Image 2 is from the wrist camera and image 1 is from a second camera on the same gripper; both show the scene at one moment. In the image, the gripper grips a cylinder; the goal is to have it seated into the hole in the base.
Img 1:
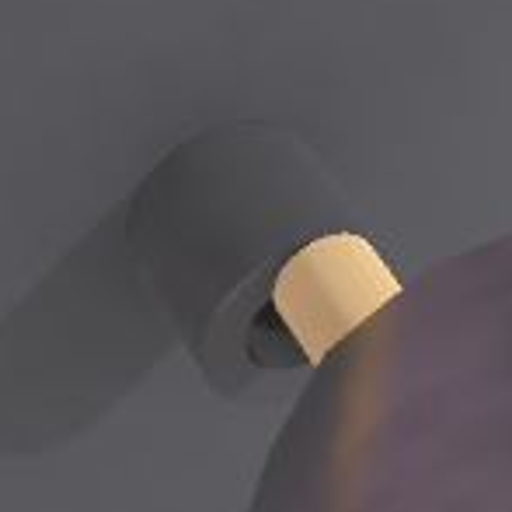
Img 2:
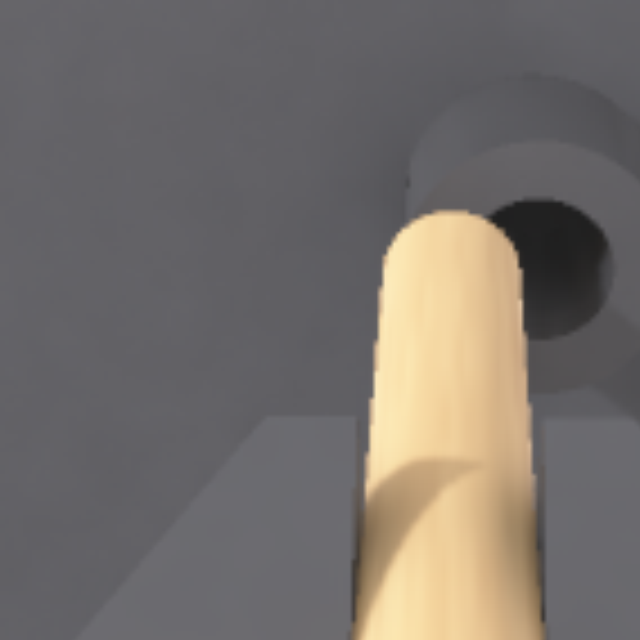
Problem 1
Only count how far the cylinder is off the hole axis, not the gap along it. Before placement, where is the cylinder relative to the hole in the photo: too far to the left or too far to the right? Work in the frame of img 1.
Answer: It's too far to the right.
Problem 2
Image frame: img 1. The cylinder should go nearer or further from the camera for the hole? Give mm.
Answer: Further, 3.7 mm.
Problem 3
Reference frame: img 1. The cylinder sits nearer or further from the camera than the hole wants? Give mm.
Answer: Nearer, 3.7 mm.
